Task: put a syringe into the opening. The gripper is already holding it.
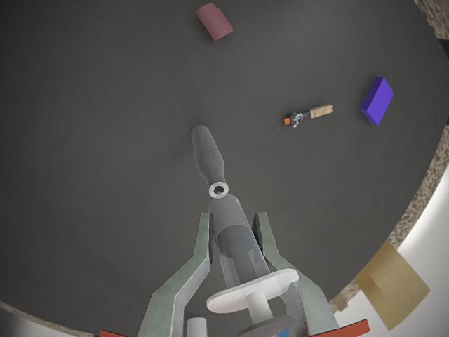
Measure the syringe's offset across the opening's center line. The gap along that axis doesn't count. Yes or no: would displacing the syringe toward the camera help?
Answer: Yes

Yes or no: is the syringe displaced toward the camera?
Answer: No
